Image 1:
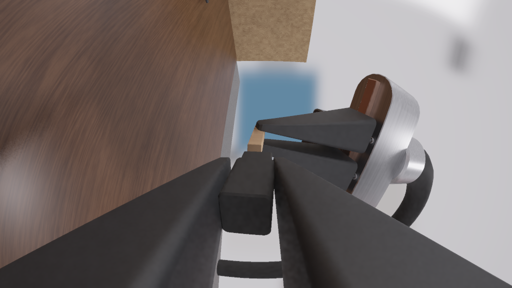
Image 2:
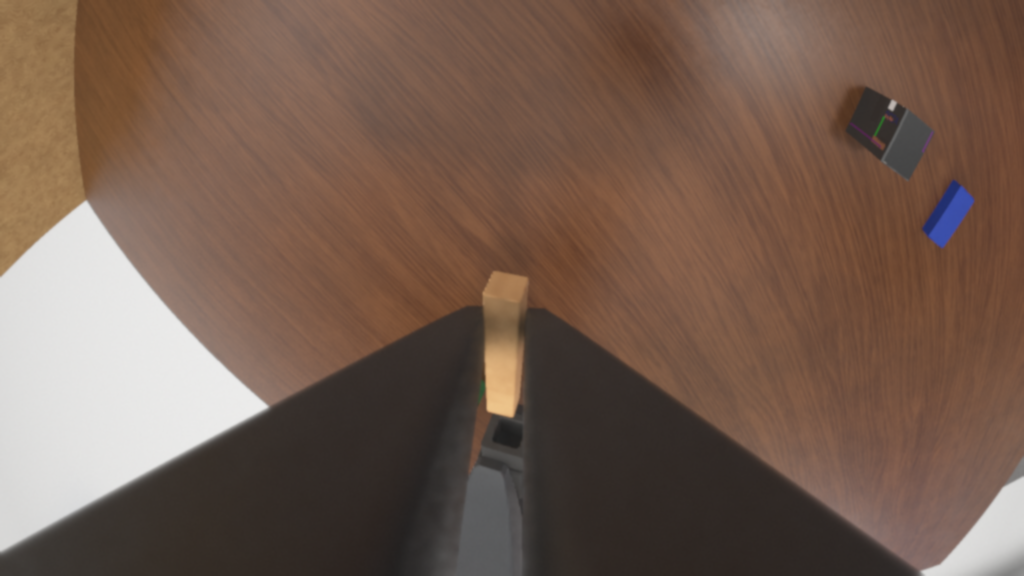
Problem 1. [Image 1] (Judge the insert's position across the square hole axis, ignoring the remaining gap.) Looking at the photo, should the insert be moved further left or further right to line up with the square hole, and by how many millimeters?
Further right, 4 mm
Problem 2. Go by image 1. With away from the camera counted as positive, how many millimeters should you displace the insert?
2 mm
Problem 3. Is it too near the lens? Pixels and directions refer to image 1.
Yes
